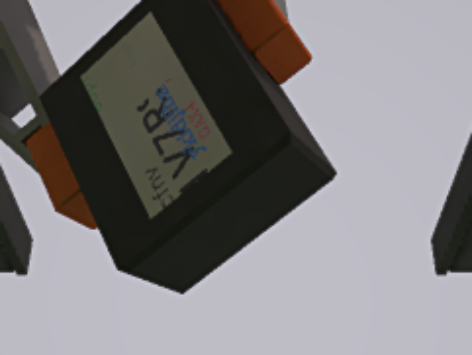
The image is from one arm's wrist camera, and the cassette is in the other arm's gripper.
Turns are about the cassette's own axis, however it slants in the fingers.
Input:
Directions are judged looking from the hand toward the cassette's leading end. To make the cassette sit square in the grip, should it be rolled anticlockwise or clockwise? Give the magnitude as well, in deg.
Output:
anticlockwise, 3°
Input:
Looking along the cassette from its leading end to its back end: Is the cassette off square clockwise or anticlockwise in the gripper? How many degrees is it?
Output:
anticlockwise, 3°
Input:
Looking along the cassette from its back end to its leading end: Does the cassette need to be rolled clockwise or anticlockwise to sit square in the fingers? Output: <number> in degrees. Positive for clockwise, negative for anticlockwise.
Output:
-3
